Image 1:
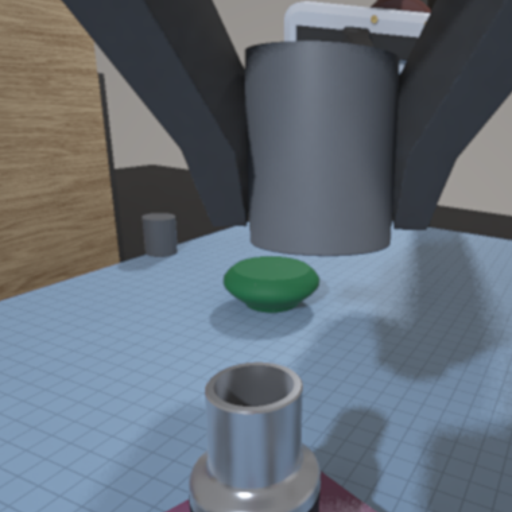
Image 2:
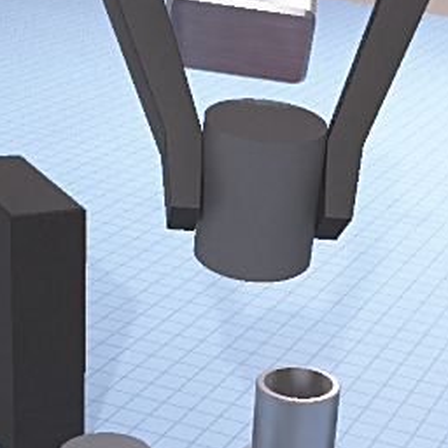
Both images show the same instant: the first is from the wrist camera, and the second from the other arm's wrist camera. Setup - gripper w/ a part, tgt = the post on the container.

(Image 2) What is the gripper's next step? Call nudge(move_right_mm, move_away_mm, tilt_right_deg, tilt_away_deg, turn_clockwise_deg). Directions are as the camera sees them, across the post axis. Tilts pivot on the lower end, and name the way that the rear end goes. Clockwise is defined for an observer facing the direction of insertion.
nudge(12.4, 1.2, -2, 5, 0)
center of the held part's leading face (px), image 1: (321, 242)
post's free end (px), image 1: (254, 384)
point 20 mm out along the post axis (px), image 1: (253, 293)
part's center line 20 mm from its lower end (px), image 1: (322, 127)
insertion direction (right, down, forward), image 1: [-0.06, 0.93, 0.37]
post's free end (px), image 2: (298, 382)
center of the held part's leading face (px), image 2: (252, 255)
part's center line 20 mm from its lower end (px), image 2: (261, 171)
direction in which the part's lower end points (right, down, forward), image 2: [-0.14, 0.86, 0.50]
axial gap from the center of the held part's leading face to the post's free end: 0.031 m
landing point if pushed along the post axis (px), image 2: (244, 381)
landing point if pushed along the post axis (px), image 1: (316, 386)
